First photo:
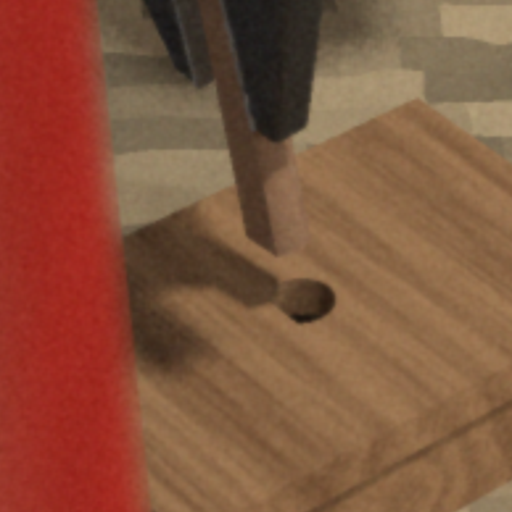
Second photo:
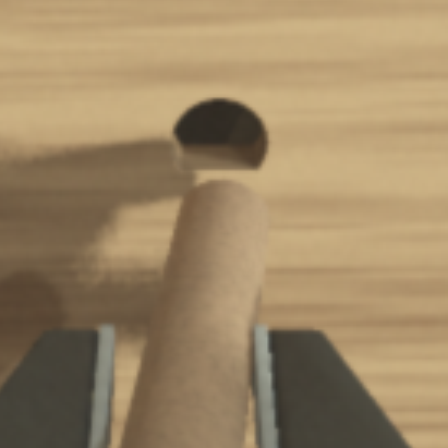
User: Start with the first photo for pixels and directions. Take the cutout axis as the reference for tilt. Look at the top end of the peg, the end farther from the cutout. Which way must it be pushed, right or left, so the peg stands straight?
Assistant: Right
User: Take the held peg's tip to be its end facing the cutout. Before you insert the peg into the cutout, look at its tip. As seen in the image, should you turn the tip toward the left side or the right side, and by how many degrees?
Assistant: The left side, 5 degrees
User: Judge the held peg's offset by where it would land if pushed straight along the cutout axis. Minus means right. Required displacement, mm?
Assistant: -2.2 mm
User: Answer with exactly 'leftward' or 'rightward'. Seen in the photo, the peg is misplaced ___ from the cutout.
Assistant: leftward
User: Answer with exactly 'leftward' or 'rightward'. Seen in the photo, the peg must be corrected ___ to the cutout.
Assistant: rightward
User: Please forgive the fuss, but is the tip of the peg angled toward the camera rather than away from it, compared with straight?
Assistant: Yes
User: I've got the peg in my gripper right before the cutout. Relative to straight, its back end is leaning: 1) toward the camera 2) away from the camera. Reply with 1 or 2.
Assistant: 2
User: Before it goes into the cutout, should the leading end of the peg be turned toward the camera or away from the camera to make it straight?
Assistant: away
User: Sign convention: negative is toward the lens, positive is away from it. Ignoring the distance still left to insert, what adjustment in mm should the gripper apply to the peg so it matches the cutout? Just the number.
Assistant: 1.6
